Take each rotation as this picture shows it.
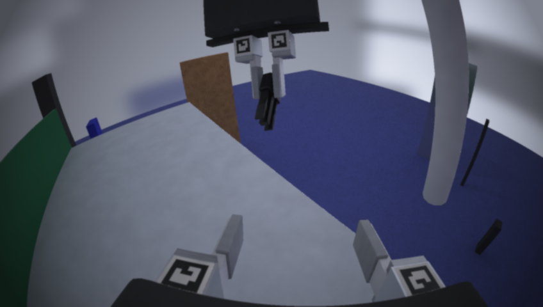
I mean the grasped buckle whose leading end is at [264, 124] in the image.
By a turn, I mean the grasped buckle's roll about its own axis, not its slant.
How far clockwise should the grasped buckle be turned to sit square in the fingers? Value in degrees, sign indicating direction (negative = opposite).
11.1
